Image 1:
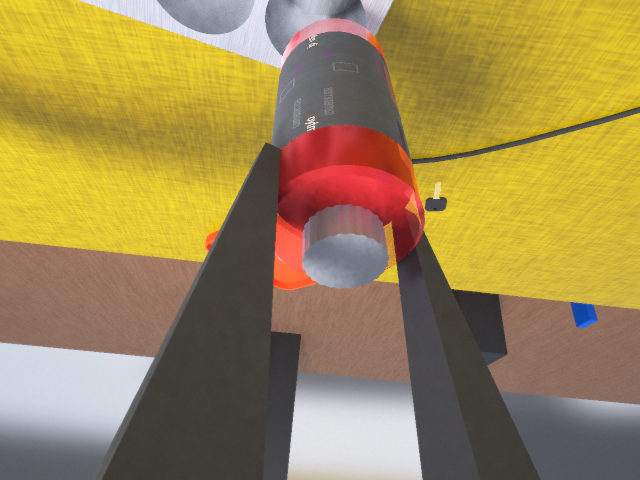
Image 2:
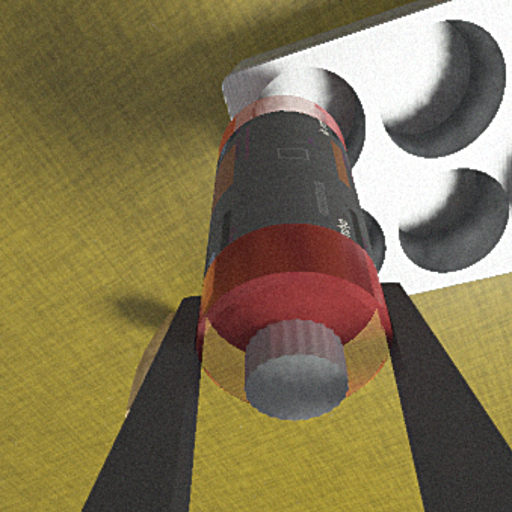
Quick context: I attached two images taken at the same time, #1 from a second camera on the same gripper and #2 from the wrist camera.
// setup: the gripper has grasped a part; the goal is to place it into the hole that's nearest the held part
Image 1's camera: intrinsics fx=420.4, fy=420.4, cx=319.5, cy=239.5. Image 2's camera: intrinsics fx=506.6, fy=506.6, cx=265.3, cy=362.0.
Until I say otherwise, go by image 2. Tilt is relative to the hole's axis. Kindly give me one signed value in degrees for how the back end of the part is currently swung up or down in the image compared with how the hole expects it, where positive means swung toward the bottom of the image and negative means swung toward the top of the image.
+12°
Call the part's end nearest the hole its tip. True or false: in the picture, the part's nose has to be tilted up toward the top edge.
False
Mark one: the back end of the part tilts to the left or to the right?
right
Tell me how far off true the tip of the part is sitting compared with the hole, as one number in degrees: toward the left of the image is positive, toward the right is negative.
3°
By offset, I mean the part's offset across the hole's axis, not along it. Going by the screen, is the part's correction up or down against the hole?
The correction is up on the screen.
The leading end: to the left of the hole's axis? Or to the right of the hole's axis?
left
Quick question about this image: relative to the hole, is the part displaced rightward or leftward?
It's displaced leftward.
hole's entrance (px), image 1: (315, 26)
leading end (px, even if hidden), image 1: (333, 72)
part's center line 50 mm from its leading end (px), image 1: (336, 127)
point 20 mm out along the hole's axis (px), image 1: (312, 49)
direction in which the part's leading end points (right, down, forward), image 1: [-0.01, -0.74, 0.68]
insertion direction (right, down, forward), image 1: [0.07, -0.86, 0.51]
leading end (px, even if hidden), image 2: (281, 160)
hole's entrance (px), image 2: (307, 134)
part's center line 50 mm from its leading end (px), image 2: (285, 226)
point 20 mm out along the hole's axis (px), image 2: (308, 143)
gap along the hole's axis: 32.7 mm
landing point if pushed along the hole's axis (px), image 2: (283, 142)
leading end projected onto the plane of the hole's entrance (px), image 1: (336, 33)
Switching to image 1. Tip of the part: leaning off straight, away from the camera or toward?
Away
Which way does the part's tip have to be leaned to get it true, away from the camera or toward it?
Toward
